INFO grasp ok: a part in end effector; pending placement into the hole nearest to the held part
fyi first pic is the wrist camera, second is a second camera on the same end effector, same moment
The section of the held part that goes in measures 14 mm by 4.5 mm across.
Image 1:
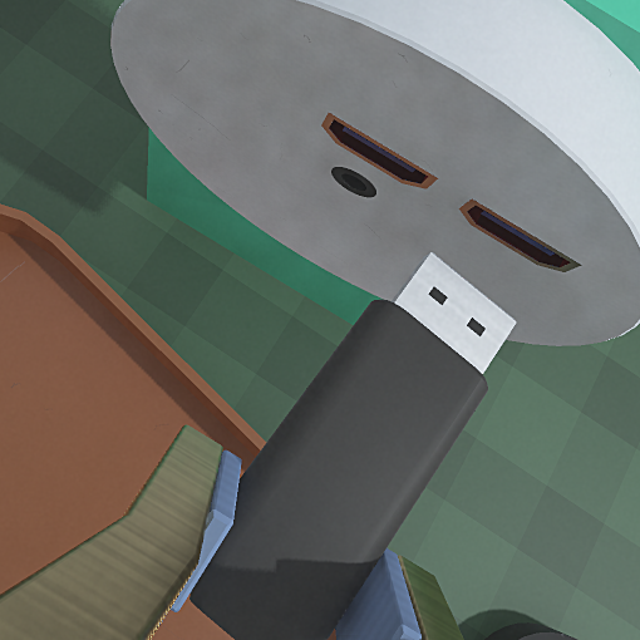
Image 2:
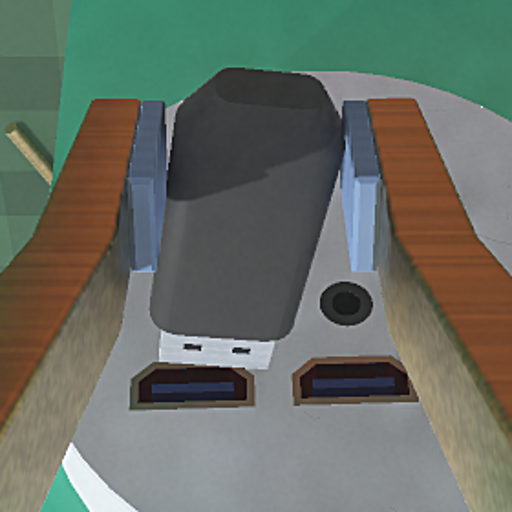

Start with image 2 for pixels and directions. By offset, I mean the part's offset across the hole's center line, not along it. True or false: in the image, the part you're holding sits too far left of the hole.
False

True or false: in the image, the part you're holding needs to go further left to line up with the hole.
True

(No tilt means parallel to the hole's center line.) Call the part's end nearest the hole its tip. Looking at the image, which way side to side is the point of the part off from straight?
Left

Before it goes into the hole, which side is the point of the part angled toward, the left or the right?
It's angled toward the left.

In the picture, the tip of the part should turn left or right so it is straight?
right

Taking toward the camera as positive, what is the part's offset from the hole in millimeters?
1.7 mm

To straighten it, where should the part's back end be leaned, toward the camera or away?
It should be leaned away from the camera.

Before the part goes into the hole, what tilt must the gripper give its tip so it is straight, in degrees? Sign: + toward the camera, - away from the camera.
+2°

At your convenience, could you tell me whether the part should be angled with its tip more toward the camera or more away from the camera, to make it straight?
Toward
